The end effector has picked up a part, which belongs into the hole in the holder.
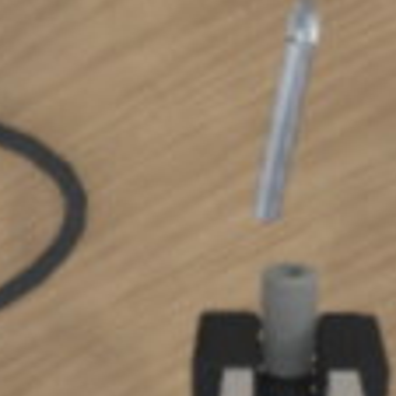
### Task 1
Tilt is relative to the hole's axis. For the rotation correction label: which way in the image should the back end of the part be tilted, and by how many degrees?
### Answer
Left, 9°

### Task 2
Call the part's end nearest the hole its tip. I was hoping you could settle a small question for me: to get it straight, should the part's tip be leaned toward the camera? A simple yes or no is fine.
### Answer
Yes

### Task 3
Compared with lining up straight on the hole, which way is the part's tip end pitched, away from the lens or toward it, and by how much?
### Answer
Away from the lens, 4°

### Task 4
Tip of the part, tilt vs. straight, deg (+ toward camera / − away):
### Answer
-4°

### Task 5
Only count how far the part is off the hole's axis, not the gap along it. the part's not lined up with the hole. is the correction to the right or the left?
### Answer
to the right

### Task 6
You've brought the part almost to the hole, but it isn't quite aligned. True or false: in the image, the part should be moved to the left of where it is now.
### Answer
False
